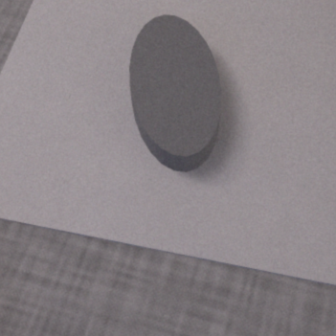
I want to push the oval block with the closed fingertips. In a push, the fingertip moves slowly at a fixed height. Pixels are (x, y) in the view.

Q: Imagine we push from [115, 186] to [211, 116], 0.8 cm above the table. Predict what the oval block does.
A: It slides, and turns counterclockwise by about 35° (seen from above).
